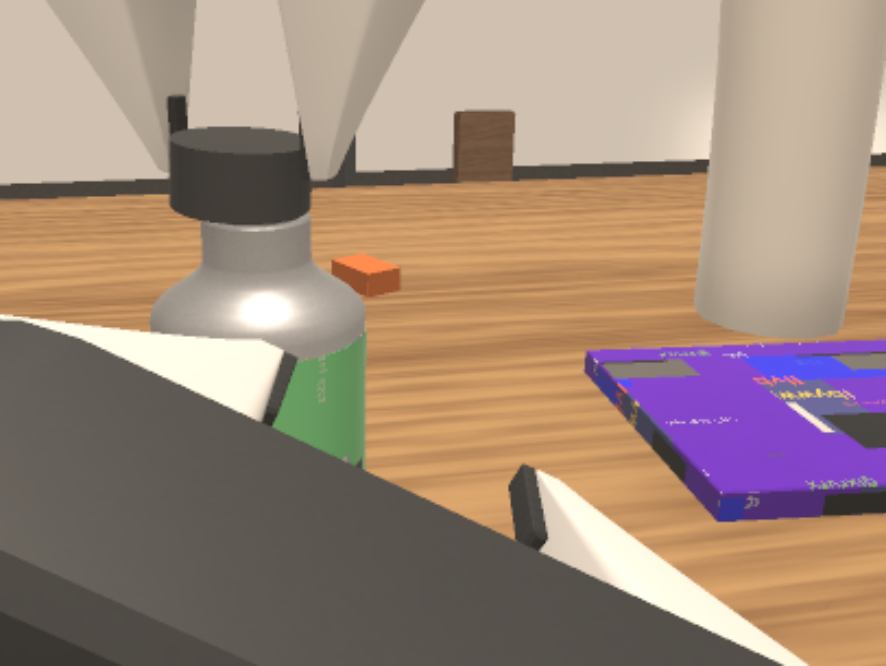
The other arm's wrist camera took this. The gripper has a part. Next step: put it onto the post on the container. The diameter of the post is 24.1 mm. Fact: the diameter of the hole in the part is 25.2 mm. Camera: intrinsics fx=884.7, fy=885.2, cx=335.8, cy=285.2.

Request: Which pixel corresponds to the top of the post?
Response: [255, 215]
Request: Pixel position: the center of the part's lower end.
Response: [240, 205]
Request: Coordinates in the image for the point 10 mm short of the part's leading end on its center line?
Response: [241, 159]
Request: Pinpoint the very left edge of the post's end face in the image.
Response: [202, 216]
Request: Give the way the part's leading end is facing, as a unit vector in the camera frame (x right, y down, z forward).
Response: [-0.05, 0.94, 0.34]
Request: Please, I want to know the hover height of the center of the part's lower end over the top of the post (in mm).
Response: 3.1 mm
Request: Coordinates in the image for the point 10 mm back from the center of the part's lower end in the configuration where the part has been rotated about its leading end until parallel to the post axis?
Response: [239, 159]
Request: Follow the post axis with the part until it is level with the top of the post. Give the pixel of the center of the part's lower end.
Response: [241, 220]
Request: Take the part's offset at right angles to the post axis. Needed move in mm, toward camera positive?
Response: -4.0 mm
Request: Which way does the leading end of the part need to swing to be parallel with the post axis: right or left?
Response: right
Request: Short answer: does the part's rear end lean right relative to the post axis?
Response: yes
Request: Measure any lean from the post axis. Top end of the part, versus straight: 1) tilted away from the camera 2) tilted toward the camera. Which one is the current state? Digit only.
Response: 2
